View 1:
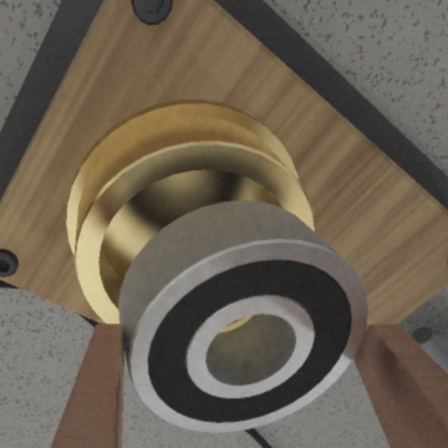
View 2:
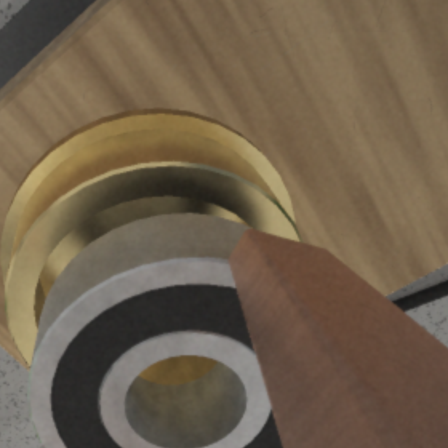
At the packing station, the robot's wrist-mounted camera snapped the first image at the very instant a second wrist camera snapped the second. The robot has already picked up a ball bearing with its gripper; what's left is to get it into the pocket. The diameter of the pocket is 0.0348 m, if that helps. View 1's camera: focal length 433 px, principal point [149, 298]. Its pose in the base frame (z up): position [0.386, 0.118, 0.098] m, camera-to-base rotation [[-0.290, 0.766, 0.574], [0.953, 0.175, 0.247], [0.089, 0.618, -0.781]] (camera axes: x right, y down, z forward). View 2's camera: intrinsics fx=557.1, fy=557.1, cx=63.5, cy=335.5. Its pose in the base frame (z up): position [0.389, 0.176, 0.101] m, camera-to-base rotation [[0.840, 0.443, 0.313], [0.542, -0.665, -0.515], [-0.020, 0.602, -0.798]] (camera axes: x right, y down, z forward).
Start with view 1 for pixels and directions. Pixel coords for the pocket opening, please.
[196, 263]
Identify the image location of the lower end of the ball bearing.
[223, 301]
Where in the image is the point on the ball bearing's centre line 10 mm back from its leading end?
[245, 341]
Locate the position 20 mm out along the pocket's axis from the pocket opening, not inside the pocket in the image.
[220, 341]
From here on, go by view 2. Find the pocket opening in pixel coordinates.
[154, 310]
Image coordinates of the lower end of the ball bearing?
[173, 343]
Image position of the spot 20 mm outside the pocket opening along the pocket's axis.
[173, 408]
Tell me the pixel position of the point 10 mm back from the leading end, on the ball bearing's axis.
[182, 392]
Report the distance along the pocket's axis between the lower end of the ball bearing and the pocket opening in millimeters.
11 mm
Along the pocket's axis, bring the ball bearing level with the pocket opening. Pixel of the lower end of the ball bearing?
[162, 296]
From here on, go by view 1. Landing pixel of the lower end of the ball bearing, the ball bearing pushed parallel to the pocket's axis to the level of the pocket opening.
[210, 263]
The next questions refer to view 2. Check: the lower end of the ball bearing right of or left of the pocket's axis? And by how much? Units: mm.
Right, 2 mm
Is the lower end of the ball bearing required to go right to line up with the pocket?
No
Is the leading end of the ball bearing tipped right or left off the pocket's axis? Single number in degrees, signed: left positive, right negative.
-1
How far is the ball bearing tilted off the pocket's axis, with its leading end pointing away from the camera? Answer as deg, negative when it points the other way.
+6
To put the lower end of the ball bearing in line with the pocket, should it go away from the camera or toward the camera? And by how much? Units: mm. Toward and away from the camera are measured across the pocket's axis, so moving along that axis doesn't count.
Away, 2 mm
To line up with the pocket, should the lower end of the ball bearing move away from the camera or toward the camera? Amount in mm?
Away, 2 mm
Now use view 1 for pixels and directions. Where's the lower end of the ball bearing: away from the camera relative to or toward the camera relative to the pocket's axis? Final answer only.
Away
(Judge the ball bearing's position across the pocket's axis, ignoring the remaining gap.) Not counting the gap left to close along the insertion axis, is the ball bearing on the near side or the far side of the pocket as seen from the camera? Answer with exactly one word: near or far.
far
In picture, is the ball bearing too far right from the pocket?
Yes
